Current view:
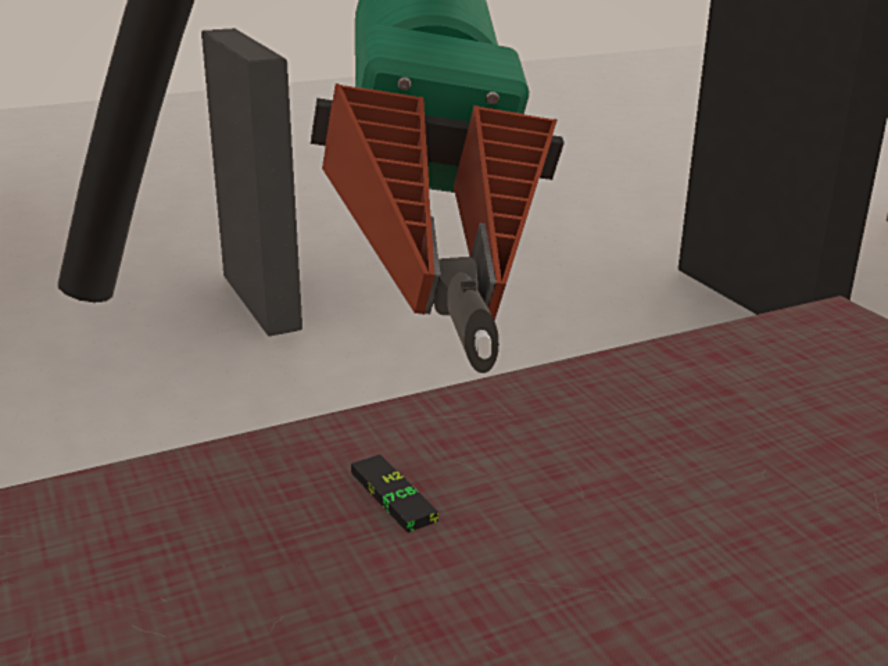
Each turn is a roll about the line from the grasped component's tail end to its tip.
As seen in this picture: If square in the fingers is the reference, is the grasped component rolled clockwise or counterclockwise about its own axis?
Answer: Counterclockwise
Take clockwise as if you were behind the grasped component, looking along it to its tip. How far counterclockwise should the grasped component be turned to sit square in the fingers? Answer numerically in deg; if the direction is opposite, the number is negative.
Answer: 13
